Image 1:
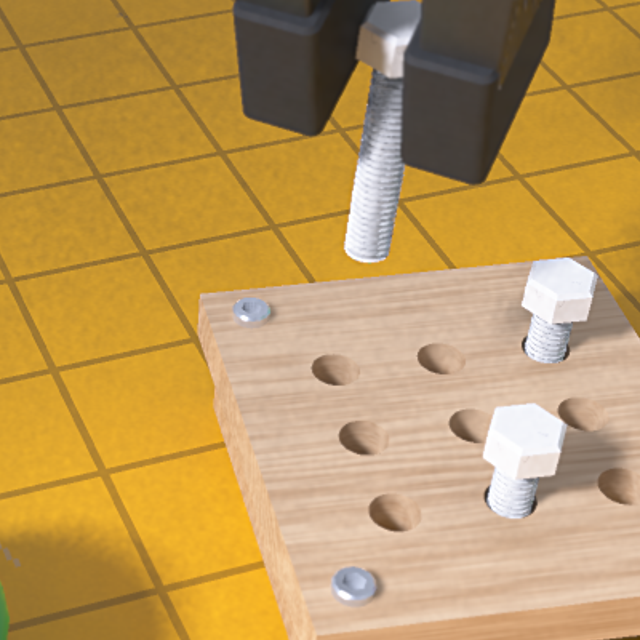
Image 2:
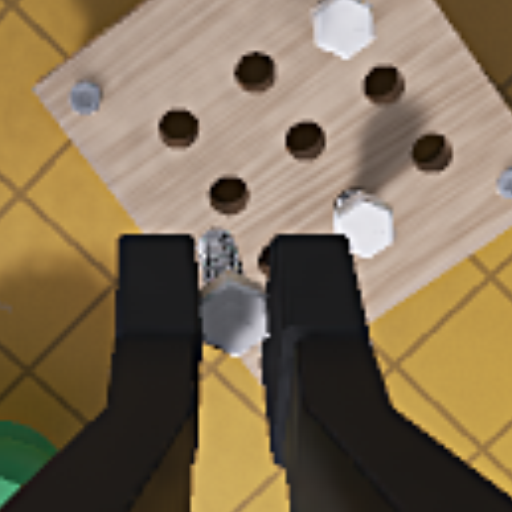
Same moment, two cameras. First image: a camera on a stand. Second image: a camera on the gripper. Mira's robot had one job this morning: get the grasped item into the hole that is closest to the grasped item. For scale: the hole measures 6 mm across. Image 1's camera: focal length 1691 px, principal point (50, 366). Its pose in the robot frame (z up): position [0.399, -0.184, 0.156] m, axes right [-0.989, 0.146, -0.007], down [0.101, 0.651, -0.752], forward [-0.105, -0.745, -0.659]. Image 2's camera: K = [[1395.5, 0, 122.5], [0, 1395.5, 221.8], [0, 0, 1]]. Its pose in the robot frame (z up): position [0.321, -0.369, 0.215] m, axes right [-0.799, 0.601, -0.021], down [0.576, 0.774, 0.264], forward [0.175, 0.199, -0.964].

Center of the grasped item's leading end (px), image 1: (366, 249)
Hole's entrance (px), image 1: (364, 437)
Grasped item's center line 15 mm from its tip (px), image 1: (386, 134)
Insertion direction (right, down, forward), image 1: [0.01, 0.75, 0.66]
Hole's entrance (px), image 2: (229, 195)
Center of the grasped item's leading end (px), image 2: (216, 245)
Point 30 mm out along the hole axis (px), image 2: (241, 254)
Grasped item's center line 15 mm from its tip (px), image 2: (224, 281)
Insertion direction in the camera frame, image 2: [0.02, -0.26, 0.96]
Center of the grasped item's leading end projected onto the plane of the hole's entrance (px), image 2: (208, 194)
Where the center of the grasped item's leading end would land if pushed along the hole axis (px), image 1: (340, 428)
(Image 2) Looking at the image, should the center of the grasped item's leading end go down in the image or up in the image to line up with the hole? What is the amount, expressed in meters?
0.0002 m down
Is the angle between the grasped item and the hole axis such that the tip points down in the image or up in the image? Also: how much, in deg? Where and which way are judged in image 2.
0 degrees
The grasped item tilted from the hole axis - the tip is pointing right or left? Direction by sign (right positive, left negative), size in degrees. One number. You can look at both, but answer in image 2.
-1
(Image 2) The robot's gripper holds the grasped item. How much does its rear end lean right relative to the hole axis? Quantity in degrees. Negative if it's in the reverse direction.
1
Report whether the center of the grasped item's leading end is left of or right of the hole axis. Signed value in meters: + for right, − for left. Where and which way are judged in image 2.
-0.0030
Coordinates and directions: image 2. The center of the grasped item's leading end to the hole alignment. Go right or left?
Right
